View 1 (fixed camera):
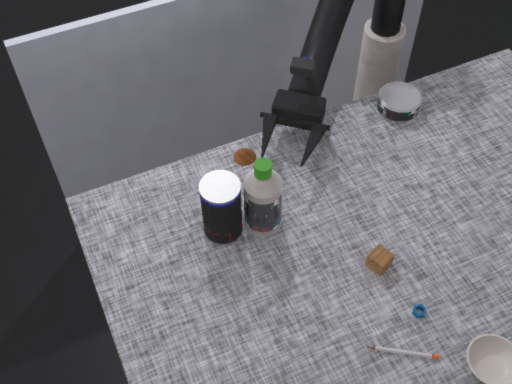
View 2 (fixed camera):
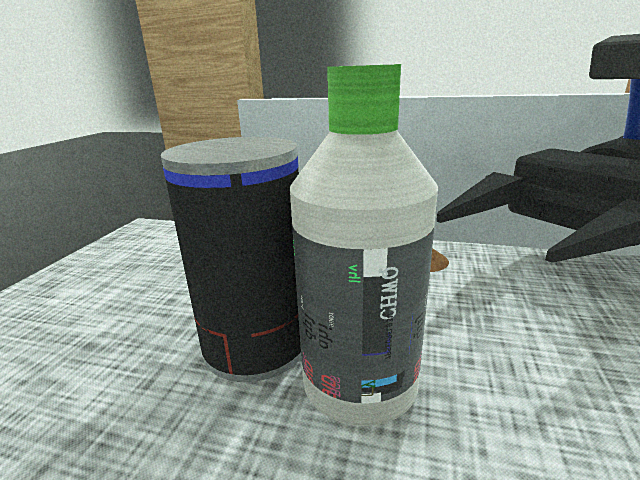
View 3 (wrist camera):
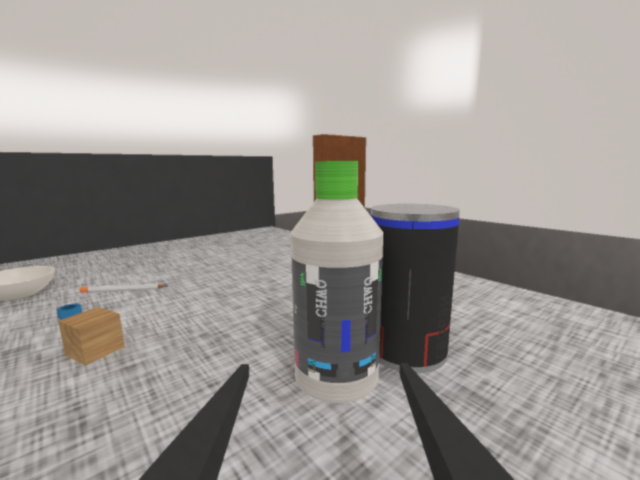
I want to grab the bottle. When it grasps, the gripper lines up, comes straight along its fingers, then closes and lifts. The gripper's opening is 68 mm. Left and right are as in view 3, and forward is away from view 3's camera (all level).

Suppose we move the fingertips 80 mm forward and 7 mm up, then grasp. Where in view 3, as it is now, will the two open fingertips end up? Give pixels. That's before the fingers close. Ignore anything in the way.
[272, 290] and [371, 289]

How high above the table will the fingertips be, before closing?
71 mm

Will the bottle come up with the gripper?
No

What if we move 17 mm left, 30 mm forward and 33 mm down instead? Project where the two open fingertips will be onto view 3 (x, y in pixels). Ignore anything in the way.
[234, 388] and [353, 387]

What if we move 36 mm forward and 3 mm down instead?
[263, 335] and [383, 334]
